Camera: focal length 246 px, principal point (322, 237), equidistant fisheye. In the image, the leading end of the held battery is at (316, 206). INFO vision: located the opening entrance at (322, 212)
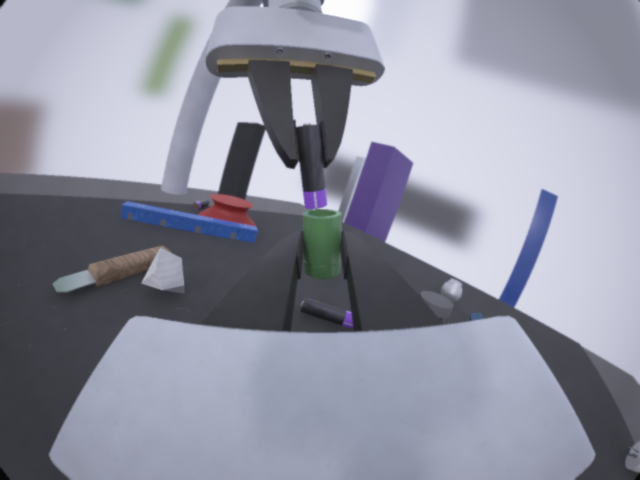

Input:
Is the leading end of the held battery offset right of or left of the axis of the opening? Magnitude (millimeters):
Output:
left, 3.7 mm
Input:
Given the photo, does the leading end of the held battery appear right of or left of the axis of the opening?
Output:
left
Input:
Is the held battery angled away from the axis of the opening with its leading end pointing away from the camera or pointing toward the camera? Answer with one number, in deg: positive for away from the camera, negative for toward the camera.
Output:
2.6
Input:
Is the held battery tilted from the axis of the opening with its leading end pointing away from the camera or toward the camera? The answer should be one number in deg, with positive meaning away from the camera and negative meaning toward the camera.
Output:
2.6
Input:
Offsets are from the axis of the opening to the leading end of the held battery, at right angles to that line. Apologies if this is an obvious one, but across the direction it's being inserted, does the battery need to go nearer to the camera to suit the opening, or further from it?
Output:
nearer
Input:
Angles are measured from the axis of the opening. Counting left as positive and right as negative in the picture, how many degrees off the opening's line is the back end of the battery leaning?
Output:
5.8°
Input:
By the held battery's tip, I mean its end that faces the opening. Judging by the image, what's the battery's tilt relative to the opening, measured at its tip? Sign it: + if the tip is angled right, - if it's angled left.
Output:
5.8°
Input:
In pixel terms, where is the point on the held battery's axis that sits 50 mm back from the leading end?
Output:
(307, 125)
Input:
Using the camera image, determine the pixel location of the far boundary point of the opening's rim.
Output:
(322, 209)
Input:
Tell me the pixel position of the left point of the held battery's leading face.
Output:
(304, 207)
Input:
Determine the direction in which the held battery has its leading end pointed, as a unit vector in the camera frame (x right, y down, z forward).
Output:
[0.10, 0.92, 0.37]
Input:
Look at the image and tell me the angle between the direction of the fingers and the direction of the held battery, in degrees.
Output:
26.2°
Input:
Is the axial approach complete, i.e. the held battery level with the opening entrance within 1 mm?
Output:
yes
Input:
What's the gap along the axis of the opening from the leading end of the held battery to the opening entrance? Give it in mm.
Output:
0.9 mm
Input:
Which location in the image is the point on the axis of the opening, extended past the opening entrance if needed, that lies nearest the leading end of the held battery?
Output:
(322, 211)
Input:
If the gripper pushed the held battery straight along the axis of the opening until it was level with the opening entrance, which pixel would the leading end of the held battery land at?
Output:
(316, 207)
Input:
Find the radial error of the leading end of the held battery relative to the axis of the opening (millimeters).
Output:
15.0 mm
